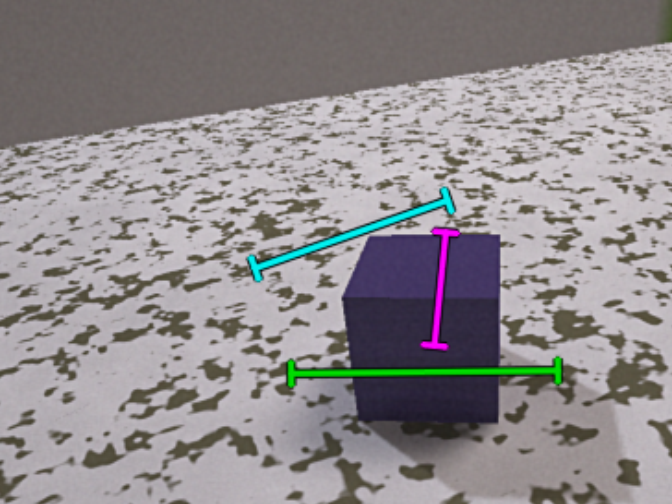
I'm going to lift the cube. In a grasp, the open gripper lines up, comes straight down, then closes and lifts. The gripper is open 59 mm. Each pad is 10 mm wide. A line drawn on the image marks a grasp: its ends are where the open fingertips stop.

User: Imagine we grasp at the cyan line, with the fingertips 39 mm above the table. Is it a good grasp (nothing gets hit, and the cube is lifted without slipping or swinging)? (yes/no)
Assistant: no
